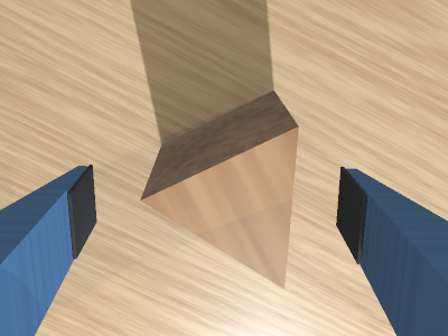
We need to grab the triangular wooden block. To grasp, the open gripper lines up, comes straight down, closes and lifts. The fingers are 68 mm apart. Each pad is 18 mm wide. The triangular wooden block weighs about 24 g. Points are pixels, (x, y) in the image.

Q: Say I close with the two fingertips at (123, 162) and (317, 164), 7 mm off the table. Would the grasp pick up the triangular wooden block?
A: Yes.
